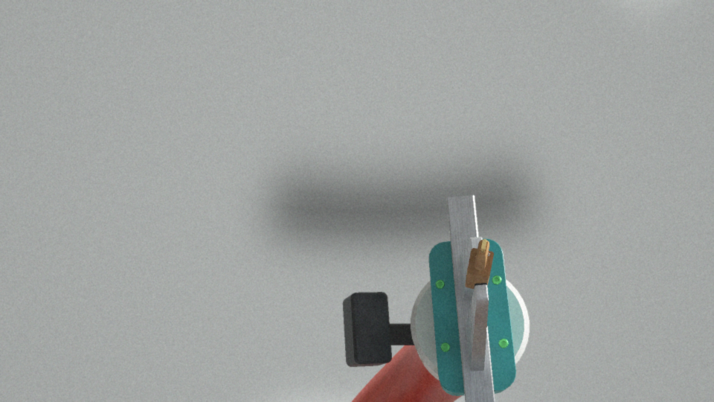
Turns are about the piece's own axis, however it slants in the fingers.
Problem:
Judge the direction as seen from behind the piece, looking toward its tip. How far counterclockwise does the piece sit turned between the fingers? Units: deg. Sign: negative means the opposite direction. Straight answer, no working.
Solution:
16

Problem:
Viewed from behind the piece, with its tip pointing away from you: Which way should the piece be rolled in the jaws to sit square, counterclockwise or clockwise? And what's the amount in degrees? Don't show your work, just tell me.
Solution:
Clockwise, 16°

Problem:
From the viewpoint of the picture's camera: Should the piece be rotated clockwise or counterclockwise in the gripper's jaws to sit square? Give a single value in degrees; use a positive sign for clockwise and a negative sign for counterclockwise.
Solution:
-16
